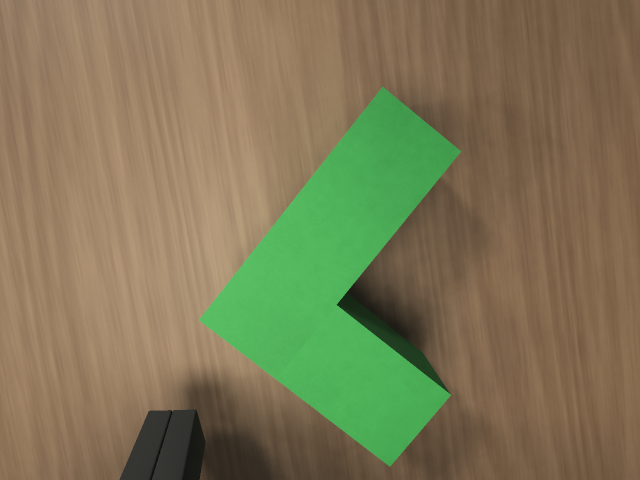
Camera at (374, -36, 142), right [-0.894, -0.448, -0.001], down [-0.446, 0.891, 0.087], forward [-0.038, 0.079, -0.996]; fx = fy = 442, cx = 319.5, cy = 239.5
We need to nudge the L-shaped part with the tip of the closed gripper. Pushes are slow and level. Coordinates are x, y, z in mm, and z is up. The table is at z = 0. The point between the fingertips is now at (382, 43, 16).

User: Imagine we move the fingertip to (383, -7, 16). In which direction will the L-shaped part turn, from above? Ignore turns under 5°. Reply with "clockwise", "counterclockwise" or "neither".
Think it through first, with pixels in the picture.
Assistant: The push goes from (177, 427) to (246, 278).
In the picture, it goes mostly up.
The center of mass is at (337, 278).
The push's line passes left of the center of mass.
Pushing up, left of the center of mass, turns it clockwise.
Answer: clockwise

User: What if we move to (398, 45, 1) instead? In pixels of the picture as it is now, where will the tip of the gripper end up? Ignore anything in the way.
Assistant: (144, 389)

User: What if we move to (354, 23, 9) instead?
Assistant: (291, 401)
